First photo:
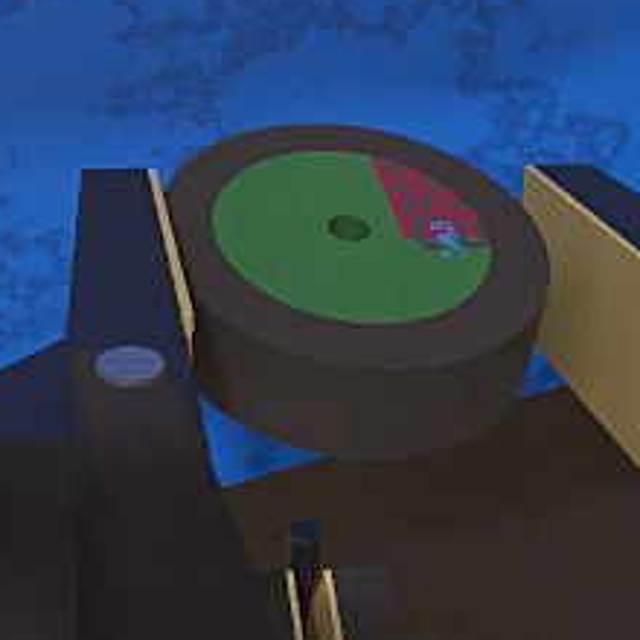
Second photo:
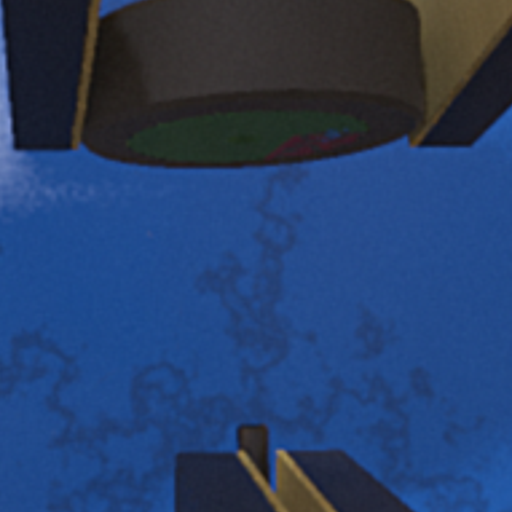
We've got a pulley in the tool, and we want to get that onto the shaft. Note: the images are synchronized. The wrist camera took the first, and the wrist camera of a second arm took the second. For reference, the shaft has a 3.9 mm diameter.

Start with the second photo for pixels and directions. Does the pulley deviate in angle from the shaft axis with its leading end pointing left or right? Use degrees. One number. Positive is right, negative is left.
0
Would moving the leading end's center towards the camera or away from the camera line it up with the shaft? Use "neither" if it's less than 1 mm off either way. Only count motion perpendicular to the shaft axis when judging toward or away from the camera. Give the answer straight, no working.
neither
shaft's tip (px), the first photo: (305, 529)
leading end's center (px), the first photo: (336, 317)
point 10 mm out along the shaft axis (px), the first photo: (313, 473)
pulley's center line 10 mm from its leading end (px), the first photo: (346, 246)
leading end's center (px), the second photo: (245, 139)
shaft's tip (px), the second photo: (252, 423)
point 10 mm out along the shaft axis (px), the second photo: (250, 341)
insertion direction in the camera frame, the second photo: [0.02, 1.00, -0.04]
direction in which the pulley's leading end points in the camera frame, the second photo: [0.02, 1.00, -0.04]
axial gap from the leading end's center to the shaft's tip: 0.0348 m
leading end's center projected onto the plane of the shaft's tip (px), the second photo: (252, 423)
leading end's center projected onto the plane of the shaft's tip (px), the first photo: (305, 528)
